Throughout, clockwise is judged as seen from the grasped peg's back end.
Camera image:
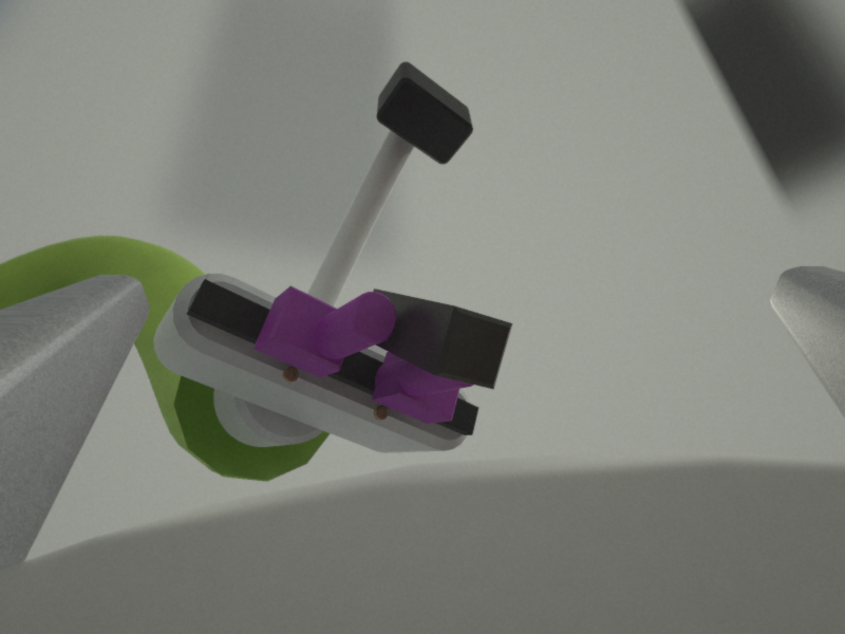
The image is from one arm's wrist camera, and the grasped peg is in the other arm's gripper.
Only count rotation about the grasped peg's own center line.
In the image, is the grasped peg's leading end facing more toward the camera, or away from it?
toward

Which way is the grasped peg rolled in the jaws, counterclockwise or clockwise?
clockwise

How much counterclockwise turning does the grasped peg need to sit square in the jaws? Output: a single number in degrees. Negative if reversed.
11
